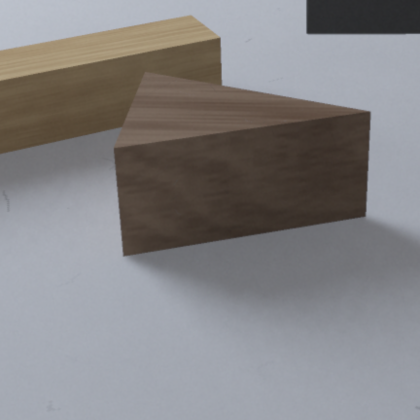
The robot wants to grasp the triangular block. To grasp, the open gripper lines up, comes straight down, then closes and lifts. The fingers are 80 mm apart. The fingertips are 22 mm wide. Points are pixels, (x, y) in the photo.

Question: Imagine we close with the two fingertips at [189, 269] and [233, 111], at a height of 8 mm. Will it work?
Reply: Yes
